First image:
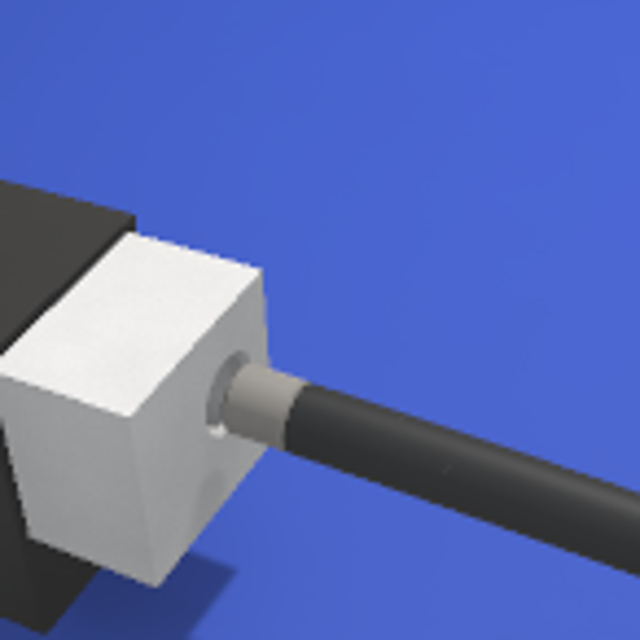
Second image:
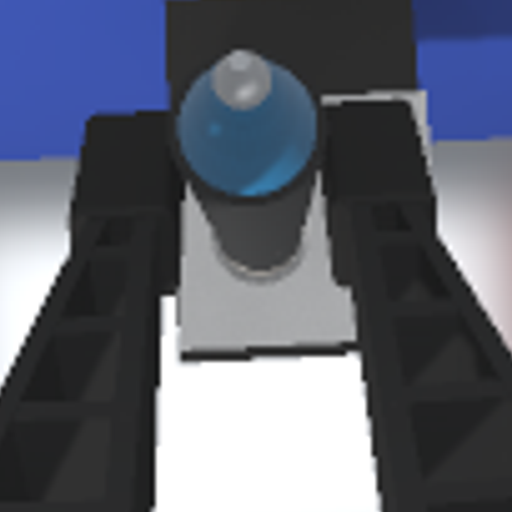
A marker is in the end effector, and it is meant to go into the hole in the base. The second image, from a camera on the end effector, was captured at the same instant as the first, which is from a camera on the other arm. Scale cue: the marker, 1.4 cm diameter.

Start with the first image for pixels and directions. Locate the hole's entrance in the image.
(229, 394)
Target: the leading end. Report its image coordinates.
(237, 397)
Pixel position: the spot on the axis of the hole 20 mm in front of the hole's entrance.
(321, 425)
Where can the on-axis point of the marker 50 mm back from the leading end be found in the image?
(479, 478)
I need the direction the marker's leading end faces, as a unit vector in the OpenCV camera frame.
[-0.87, -0.34, 0.35]
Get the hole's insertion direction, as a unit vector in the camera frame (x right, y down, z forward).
[-0.87, -0.34, 0.35]
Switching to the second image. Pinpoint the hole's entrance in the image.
(260, 236)
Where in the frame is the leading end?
(261, 235)
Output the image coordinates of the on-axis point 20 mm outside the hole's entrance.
(259, 225)
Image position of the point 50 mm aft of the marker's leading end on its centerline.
(257, 204)
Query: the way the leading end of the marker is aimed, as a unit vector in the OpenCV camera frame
[-0.04, 0.19, 0.98]
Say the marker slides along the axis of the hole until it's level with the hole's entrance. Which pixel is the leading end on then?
(261, 236)
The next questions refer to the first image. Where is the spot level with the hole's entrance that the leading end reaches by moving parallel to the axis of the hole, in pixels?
(228, 394)
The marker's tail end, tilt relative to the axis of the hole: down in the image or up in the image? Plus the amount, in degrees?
0°
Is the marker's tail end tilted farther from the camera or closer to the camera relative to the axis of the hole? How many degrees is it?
0°
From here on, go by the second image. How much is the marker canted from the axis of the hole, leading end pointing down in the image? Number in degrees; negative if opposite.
0
